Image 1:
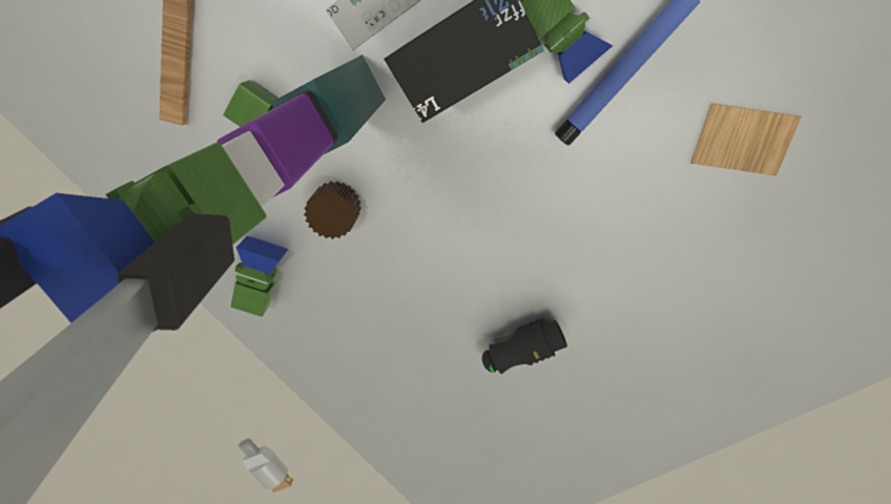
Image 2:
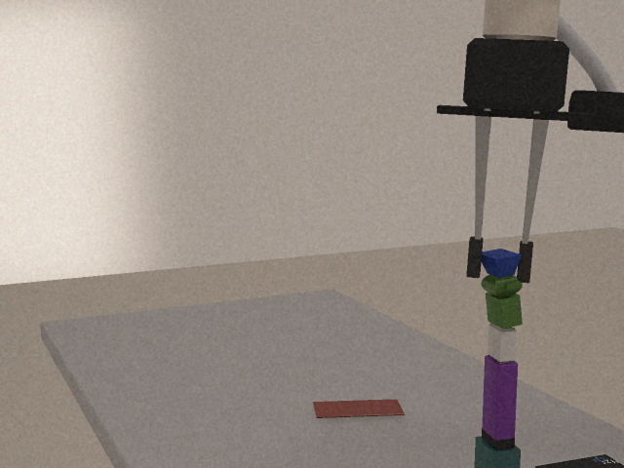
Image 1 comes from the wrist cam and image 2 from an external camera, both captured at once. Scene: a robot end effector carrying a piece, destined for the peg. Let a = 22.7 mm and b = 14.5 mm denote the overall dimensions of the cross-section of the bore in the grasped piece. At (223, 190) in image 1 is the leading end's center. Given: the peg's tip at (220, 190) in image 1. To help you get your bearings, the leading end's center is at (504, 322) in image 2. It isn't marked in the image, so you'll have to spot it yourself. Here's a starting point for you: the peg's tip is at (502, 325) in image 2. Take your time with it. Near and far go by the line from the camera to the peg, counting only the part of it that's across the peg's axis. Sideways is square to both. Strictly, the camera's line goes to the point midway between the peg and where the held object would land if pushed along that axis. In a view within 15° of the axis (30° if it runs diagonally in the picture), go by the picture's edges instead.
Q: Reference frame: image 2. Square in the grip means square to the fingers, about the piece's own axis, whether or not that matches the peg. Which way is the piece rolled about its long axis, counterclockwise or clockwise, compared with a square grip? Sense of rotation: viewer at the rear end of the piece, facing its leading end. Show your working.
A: Across its leading end, its midline runs from (494, 325) to (515, 320)
Square in the fingers, that would run from (493, 323) to (516, 322)
So it's rolled about 30° counterclockwise
=> Counterclockwise
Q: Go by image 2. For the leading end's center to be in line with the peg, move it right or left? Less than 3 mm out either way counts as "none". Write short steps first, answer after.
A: Leading end at (504, 322), peg at (502, 325)
Gap along the axis ≈ 1.6 mm
Pushed straight on, it lands at (504, 325)
Its miss has a component of 2.3 px right
Scale that way ≈ 1.35 px/mm
Offset = 2.3 / 1.35 = 1.7 mm
=> none
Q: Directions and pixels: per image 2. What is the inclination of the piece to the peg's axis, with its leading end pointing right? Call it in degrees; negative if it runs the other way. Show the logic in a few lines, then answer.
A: Leading end at (504, 322)
50 mm back along its center line: (499, 258)
If it were straight, that would be at (507, 258)
The difference has a component of 8.5 px left
At about 1.37 px/mm, that's 8.5 / 1.37 = 6.2 mm
Its rear end leans asin(6.2 / 50) = 7° that way, so its leading end points right
=> 7
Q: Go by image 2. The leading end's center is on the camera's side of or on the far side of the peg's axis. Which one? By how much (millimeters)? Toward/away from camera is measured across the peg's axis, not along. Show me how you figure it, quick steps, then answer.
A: Image 2: leading end at (504, 322), peg at (502, 325)
Image 1: leading end at (223, 190), peg at (220, 190)
Let g be the gap along the axis, d the offset away from image 2's camera, and s the offset to the right in image 2
s ≈ 1.7 mm
In image 2 it looks 1.7 mm out along the axis: 0.96 g + 0.27 d = 1.7
In image 1 it looks 0.5 mm across the axis (down is positive): -0.81 d + 0.59 s = 0.5
Solving: g = 1.6 mm, d = 0.6 mm
=> Far side, 0.6 mm
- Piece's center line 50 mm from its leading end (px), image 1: (92, 271)
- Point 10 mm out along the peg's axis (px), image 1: (204, 202)
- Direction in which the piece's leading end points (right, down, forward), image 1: [0.17, -0.43, 0.88]
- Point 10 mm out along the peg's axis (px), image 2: (503, 312)
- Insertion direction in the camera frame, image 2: [0.00, 0.98, 0.18]
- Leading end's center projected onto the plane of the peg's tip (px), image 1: (225, 188)
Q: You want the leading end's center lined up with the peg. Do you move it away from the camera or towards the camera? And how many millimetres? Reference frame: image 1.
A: Away, 1.7 mm
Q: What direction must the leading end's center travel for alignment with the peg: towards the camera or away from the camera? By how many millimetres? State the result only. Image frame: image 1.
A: Away, 1.7 mm
